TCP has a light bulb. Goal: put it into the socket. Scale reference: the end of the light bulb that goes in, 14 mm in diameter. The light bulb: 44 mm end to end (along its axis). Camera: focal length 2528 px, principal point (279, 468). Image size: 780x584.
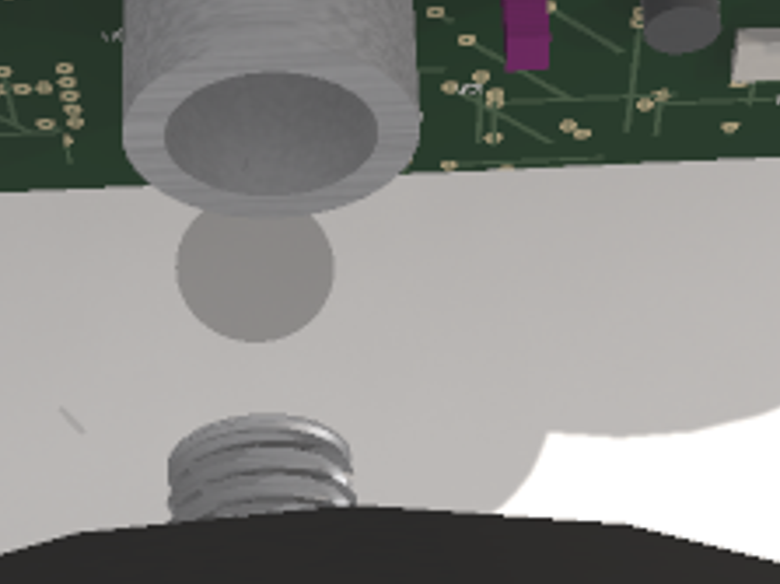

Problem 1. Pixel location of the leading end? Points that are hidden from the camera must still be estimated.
(259, 455)

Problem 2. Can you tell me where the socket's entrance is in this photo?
(271, 136)

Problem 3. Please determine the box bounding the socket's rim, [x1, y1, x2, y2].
[164, 72, 377, 196]

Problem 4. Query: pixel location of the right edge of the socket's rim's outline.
(378, 134)

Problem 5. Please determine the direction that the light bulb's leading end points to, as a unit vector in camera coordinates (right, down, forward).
[-0.06, -0.89, 0.46]

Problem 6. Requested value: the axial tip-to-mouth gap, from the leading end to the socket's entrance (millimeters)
19 mm

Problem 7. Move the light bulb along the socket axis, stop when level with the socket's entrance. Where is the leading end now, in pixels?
(254, 242)

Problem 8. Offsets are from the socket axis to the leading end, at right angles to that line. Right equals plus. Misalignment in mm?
-1 mm

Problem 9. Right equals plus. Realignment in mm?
1 mm

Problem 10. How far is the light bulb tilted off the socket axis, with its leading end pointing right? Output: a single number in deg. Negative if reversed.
-2

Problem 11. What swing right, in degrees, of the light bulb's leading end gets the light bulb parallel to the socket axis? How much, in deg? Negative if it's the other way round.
+2

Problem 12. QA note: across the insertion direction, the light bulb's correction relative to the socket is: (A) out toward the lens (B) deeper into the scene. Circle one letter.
A

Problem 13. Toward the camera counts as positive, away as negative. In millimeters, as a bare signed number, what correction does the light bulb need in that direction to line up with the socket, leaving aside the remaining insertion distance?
14
